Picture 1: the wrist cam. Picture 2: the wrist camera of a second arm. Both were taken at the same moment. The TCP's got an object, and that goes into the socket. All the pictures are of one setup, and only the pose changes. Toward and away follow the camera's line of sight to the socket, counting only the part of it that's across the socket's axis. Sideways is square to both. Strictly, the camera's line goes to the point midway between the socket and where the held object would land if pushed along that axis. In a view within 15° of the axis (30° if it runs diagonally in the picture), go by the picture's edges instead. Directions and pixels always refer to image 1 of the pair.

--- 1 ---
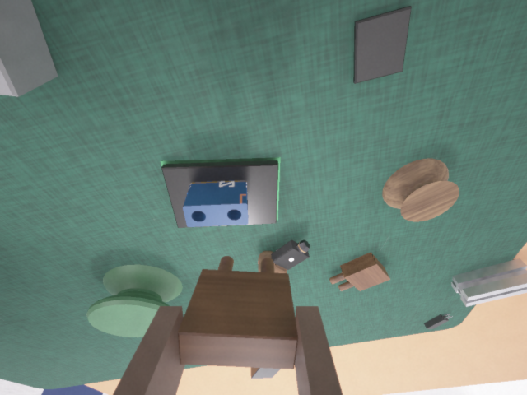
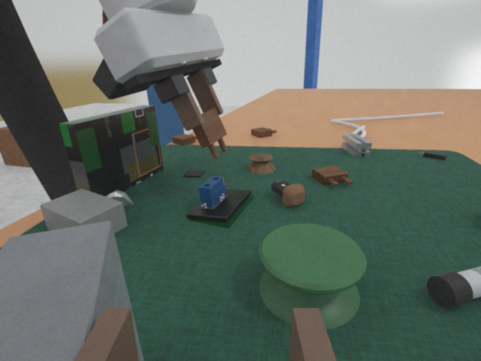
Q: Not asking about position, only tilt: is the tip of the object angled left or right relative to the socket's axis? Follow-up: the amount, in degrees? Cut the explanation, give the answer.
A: right, 6°

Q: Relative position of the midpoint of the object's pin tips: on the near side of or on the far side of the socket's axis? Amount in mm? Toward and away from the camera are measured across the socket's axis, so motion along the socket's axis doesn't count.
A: far side, 5.1 mm

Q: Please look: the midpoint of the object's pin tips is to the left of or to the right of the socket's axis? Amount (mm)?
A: right, 14.1 mm

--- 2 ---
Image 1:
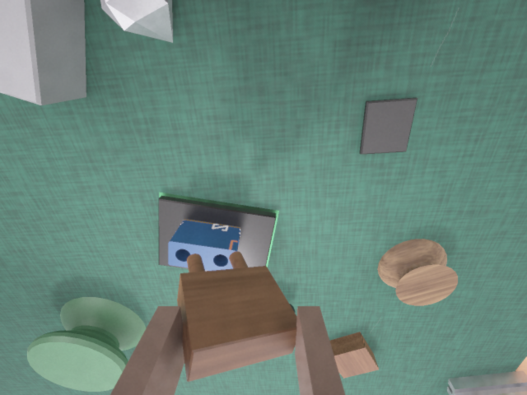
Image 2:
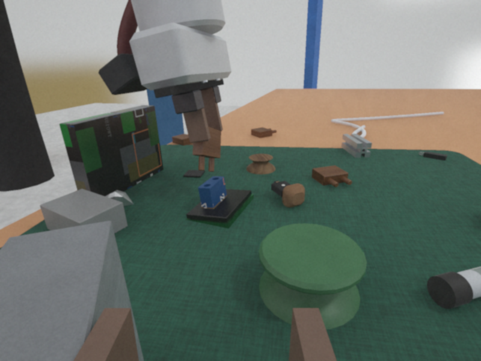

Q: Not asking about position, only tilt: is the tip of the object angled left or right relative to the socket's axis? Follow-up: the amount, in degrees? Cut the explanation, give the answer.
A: left, 23°

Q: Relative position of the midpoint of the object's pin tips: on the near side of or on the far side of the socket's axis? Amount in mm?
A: near side, 8.7 mm

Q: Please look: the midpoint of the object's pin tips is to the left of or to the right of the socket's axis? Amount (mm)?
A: right, 4.9 mm
